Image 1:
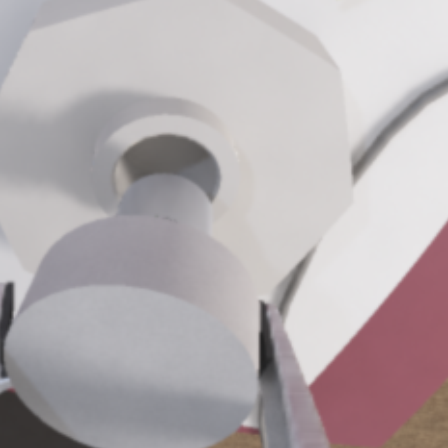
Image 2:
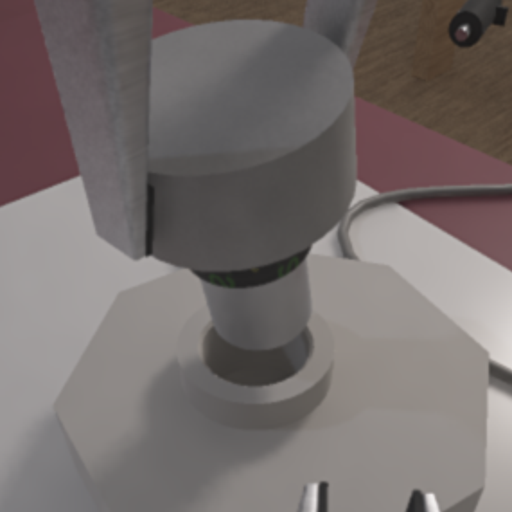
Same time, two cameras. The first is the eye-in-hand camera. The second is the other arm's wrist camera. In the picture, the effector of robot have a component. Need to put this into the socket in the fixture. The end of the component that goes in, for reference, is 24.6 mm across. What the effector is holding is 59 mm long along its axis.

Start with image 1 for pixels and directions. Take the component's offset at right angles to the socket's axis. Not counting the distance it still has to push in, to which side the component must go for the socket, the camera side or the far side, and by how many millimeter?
To the camera side, 2.2 mm.
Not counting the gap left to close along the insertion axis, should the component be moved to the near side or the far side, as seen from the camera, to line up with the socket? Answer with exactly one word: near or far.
near
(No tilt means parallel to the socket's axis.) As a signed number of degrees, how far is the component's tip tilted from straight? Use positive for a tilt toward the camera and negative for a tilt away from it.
-4°
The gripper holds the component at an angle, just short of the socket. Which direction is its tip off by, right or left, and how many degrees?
Right, 8 degrees
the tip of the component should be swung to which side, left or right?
left
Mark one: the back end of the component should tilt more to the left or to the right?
right
